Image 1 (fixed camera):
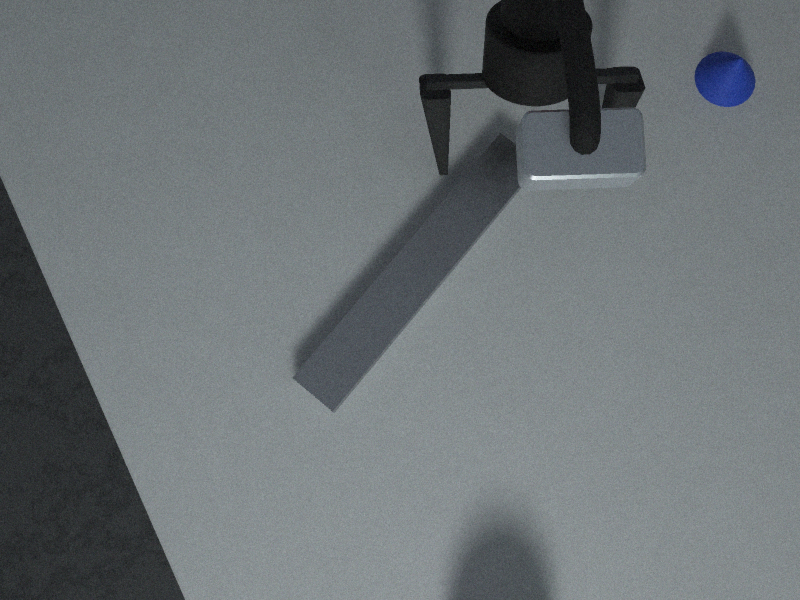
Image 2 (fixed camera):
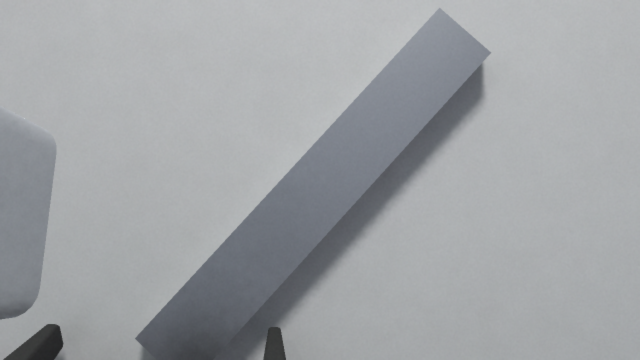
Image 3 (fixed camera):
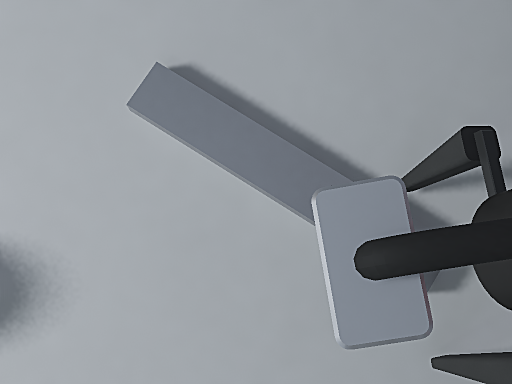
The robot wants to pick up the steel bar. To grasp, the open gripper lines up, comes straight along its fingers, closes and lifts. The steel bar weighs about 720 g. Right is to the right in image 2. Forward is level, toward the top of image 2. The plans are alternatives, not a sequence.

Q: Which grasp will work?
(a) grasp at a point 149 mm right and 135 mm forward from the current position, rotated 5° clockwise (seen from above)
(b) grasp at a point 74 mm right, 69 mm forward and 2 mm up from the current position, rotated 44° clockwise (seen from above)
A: (b)

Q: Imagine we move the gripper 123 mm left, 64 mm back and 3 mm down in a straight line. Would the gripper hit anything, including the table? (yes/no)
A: yes

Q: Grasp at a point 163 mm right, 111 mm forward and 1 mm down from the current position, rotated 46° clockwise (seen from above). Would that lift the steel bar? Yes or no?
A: No

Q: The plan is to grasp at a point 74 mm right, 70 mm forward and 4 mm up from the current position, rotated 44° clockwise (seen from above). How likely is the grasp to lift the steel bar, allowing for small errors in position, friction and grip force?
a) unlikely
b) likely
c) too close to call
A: b

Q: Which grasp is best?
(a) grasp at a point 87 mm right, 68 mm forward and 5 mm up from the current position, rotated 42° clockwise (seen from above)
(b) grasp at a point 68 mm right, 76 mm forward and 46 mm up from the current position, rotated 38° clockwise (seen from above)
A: (a)

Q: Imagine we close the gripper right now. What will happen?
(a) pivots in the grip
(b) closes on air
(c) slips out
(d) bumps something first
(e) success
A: c
